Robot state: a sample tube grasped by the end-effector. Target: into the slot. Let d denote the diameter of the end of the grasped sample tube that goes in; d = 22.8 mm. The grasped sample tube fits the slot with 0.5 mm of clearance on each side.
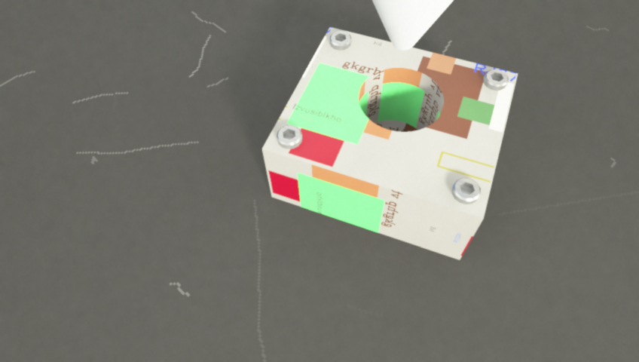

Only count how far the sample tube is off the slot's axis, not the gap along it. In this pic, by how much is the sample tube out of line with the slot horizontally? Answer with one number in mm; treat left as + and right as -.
+2 mm
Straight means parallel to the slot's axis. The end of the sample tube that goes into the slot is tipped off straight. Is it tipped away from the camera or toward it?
away
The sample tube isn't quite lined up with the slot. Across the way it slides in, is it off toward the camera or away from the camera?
away
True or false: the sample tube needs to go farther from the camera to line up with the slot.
False
